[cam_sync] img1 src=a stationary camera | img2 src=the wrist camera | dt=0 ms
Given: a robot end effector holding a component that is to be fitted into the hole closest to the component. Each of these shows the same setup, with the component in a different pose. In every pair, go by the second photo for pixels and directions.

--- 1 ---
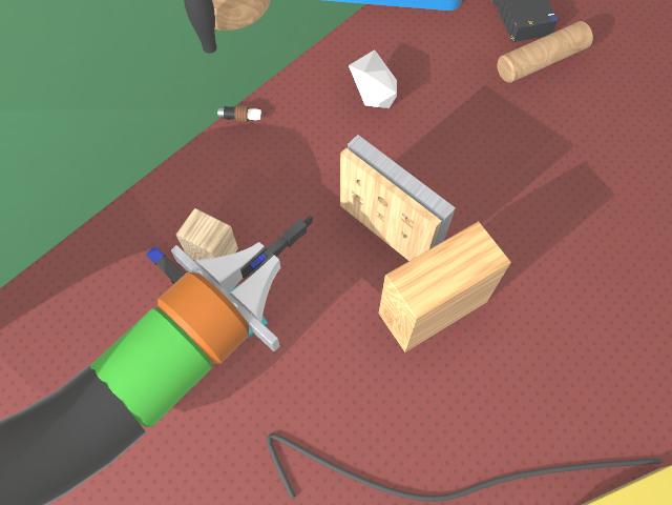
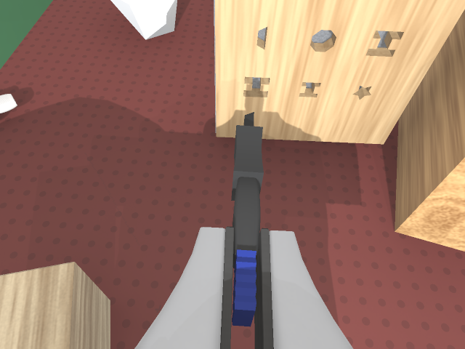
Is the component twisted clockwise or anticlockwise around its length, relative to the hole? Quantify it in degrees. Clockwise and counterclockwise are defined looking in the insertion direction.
1 degree clockwise
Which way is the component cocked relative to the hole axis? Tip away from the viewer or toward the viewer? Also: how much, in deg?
5 degrees away
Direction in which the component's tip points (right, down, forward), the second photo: [0.05, -0.76, 0.65]

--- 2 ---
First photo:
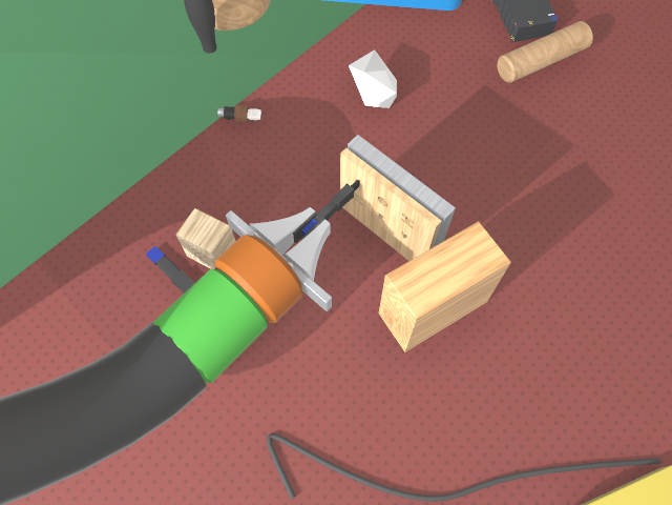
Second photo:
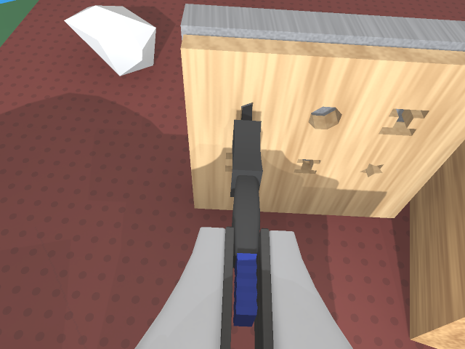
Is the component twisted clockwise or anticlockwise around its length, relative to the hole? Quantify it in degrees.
0 degrees
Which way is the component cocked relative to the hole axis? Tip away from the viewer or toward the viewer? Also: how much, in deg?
0 degrees
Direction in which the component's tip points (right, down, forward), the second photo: [0.03, -0.81, 0.59]
